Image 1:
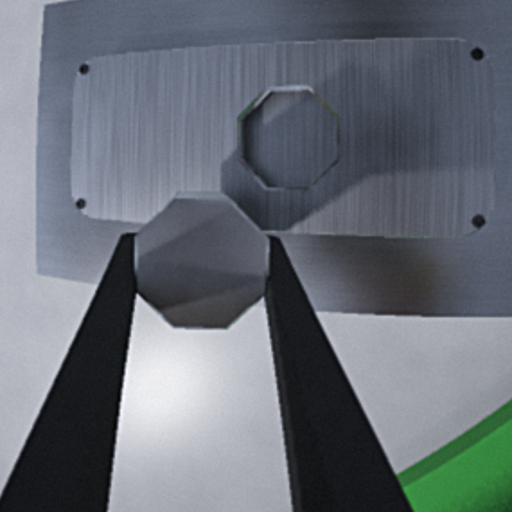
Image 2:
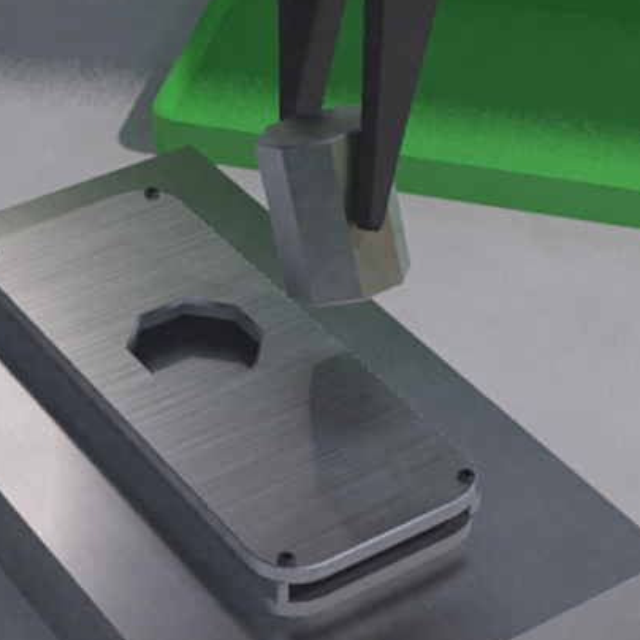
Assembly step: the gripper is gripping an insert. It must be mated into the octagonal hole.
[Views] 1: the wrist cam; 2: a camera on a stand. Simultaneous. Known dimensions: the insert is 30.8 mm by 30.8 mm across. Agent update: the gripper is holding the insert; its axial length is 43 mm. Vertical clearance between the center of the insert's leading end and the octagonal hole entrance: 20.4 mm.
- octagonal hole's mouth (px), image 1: (287, 138)
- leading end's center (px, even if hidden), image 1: (199, 240)
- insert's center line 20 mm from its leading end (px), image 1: (200, 250)
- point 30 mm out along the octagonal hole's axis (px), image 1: (266, 133)
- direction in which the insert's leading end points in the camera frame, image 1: [-0.01, 0.05, 1.00]
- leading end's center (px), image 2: (350, 282)
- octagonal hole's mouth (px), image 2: (196, 340)
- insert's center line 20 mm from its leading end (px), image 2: (334, 211)
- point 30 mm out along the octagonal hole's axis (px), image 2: (196, 248)
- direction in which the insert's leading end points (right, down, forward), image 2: [0.22, 0.93, 0.29]
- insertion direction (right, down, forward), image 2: [0.00, 0.82, 0.57]
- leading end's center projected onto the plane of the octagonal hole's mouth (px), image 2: (347, 344)
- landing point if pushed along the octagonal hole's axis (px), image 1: (220, 231)

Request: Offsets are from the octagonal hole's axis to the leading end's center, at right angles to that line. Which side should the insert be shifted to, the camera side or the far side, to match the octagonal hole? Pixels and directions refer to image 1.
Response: The camera side, 29 mm.

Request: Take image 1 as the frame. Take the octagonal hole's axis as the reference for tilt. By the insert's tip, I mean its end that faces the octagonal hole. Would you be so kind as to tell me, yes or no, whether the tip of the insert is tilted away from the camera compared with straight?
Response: Yes

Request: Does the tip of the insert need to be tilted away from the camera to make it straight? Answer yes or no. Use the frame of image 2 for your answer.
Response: yes

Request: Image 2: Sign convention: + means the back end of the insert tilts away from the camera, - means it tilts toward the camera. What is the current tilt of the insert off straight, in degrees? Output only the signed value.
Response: +17

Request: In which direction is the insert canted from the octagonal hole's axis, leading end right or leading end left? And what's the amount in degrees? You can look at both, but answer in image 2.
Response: 13° right

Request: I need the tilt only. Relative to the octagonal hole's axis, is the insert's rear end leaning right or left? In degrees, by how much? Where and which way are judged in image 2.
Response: 13° left
